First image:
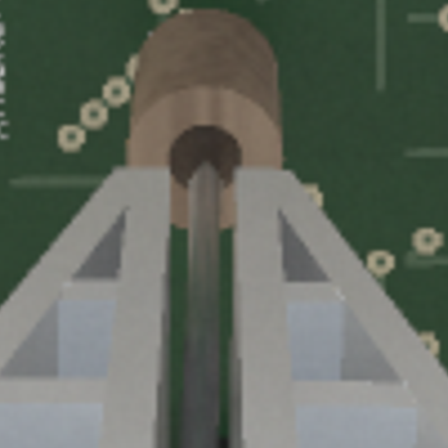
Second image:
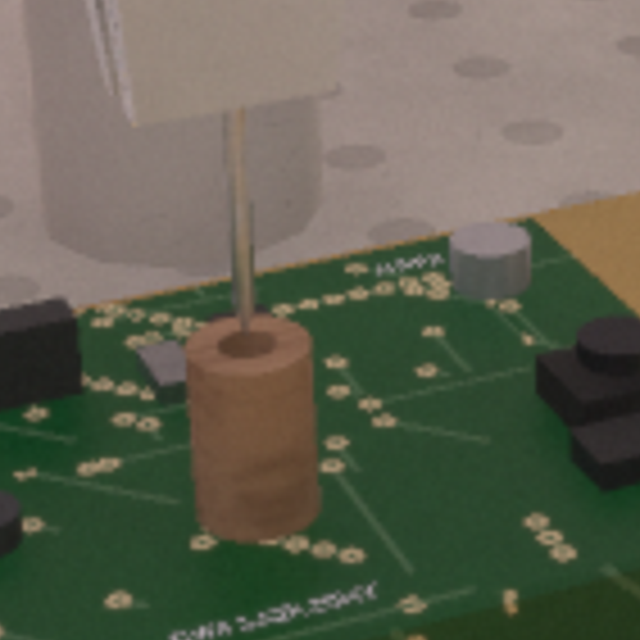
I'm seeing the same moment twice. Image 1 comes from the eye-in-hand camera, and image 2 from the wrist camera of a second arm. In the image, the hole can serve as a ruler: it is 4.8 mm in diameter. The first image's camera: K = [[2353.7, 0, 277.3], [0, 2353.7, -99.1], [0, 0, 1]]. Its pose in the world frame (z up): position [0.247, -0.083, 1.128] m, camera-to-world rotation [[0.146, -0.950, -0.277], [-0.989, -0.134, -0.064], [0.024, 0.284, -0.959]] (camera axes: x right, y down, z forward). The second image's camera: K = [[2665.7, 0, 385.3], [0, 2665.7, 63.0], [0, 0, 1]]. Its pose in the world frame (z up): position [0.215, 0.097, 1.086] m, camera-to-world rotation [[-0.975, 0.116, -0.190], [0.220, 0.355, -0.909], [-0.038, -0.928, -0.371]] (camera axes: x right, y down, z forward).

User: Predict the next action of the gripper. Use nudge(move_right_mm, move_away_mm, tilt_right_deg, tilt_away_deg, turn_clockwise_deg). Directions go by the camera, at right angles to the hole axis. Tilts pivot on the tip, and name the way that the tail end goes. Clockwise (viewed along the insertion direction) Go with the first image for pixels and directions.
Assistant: nudge(-0.1, 0.1, 0, -1, 0)
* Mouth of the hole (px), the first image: [205, 159]
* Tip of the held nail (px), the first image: [206, 163]
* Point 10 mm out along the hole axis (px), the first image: [204, 223]
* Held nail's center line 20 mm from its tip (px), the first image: [202, 306]
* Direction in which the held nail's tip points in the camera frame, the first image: [-0.02, -0.29, 0.96]
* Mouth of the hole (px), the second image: [247, 344]
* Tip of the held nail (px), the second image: [245, 334]
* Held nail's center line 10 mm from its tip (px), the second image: [239, 220]
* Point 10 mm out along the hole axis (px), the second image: [240, 230]
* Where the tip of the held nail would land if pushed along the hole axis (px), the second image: [246, 344]
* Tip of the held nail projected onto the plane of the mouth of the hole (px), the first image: [206, 158]
